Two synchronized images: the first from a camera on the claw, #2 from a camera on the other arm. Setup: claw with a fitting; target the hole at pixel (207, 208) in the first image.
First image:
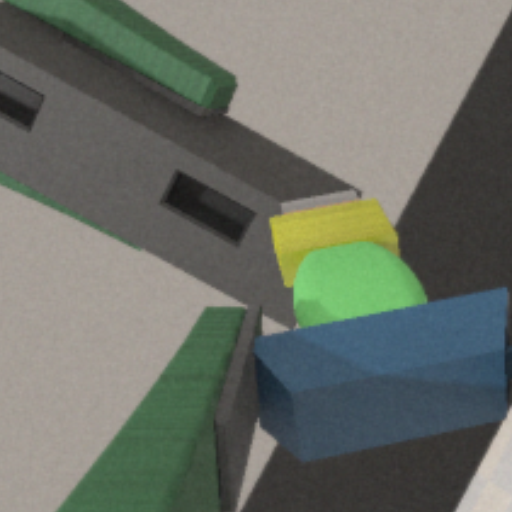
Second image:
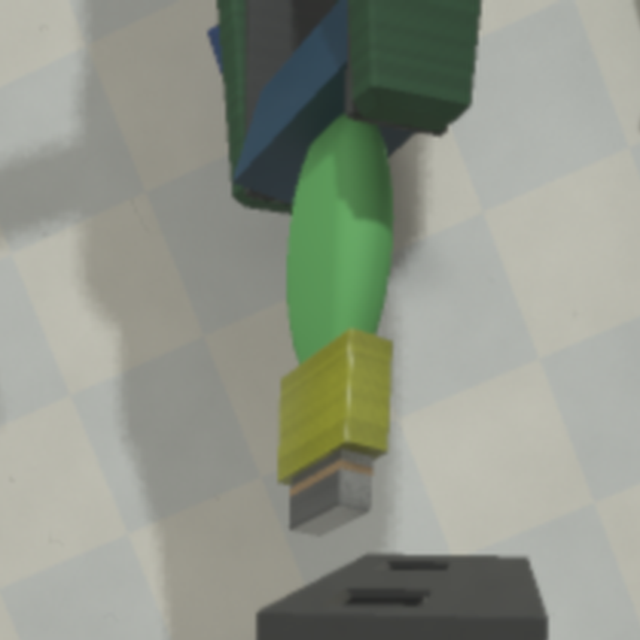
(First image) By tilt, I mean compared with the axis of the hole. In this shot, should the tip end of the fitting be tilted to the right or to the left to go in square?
It should be tilted to the right.
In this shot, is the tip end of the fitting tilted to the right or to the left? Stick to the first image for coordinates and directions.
It's tilted to the left.
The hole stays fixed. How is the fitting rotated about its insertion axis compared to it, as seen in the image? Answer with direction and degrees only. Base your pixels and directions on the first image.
counterclockwise 36 degrees
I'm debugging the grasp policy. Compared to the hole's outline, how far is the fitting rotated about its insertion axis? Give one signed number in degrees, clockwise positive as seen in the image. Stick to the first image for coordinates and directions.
-36°
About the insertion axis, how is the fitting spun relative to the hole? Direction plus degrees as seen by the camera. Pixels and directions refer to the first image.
CCW 36°
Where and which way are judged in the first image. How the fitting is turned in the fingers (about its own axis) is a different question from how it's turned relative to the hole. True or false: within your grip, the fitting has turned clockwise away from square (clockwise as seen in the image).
False
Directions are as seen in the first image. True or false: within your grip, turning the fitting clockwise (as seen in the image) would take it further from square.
False
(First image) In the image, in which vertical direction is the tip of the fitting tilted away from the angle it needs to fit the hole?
Up
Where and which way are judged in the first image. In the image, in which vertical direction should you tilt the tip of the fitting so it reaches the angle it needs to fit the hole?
Down
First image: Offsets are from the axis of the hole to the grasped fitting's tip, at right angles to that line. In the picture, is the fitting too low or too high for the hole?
It's too high in the picture.
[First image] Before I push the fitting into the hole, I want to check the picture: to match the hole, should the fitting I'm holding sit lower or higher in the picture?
lower
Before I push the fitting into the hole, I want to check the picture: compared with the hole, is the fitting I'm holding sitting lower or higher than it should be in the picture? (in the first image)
higher
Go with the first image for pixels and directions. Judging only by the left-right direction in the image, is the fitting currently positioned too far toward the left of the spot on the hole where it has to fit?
No
